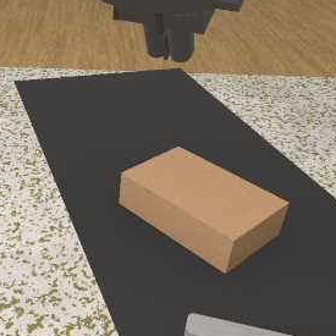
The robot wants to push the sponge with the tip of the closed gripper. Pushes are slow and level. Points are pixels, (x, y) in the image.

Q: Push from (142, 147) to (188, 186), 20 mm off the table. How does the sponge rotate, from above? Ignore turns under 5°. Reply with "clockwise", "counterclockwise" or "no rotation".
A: no rotation
